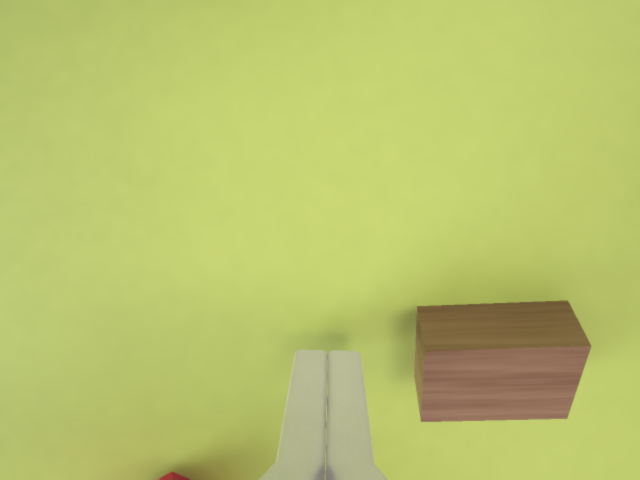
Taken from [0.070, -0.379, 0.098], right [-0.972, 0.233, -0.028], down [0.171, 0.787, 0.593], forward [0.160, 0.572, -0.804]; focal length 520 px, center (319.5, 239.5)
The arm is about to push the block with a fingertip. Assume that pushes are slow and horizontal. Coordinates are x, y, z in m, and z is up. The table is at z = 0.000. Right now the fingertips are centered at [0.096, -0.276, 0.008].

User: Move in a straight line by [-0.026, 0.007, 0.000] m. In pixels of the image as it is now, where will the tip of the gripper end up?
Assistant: [430, 366]

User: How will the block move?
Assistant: It slides along with almost no turn.
